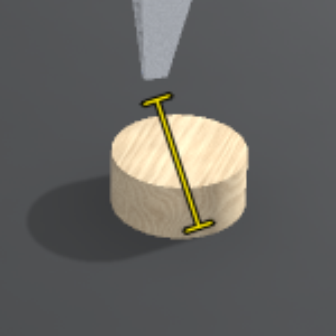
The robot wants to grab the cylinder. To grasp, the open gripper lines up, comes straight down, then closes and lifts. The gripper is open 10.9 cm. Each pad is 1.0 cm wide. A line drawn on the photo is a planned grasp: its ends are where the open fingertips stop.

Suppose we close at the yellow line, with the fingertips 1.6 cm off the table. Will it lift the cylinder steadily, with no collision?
Yes.
